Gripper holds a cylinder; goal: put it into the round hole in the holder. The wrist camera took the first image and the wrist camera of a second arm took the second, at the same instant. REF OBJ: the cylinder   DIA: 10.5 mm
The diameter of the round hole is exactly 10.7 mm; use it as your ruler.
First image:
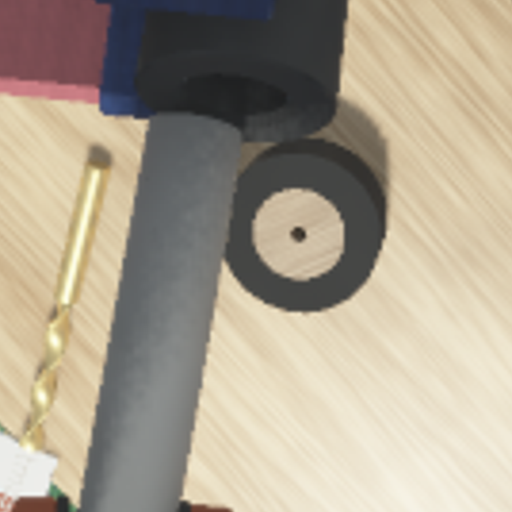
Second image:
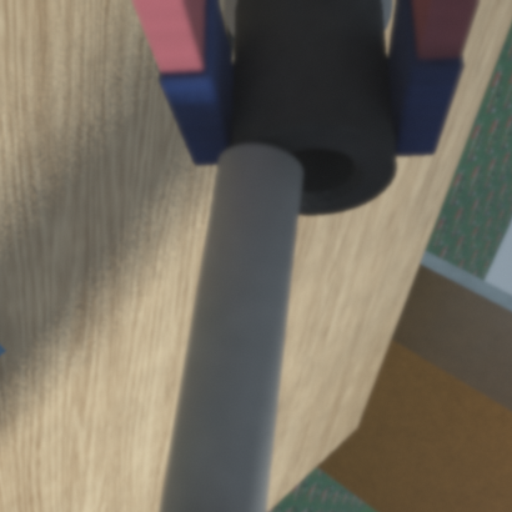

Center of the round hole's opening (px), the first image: [234, 101]
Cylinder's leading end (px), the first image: [195, 128]
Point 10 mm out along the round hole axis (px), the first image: [221, 192]
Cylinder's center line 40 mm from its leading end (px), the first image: [130, 500]
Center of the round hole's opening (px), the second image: [314, 177]
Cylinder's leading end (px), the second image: [260, 169]
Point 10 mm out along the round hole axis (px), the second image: [316, 247]
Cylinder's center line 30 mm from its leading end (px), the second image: [226, 414]
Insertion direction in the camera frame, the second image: [-0.02, -0.94, 0.35]
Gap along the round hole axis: 0.9 mm
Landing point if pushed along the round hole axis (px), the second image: [260, 163]
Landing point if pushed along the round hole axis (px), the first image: [196, 121]
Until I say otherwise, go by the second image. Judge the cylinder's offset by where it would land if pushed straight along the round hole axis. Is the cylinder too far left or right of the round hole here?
left
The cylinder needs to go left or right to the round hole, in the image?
Right
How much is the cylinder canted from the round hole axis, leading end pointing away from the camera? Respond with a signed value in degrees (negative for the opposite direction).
0
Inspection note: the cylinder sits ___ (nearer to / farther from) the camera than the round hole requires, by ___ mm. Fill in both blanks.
Nearer to, 3.4 mm
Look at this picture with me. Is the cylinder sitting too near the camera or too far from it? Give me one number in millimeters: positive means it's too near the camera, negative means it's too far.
+3.4 mm
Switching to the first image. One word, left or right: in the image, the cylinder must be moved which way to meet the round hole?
right
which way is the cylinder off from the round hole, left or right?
left
